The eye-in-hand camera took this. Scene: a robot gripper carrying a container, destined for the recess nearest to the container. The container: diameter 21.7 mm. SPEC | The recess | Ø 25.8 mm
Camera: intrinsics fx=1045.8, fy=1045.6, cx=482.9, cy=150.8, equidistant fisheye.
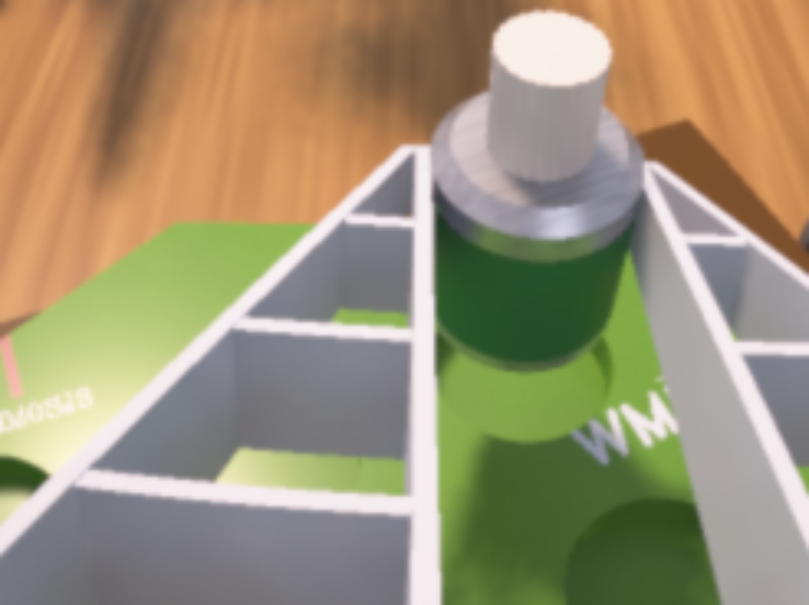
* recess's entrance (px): (521, 361)
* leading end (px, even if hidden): (518, 305)
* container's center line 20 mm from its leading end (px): (534, 187)
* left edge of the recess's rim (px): (431, 343)
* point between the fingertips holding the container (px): (528, 184)
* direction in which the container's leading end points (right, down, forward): [-0.06, 0.71, 0.70]
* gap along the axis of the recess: 22.5 mm
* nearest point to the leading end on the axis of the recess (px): (544, 256)
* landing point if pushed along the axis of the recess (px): (498, 407)
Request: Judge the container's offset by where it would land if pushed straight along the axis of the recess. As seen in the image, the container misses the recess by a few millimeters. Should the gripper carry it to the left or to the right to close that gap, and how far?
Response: To the right, 1.9 mm
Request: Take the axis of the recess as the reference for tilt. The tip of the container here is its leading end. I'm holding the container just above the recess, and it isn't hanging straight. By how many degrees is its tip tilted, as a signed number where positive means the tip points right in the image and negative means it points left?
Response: 2°
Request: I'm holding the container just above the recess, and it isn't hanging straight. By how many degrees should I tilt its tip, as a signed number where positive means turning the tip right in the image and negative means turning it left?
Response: -2°
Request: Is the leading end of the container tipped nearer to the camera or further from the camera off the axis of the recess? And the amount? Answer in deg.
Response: 1° further
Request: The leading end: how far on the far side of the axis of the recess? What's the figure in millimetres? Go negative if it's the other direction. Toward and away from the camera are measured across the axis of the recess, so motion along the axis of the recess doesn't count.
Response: -8.2
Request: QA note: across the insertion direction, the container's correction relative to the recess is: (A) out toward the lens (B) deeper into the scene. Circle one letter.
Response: B
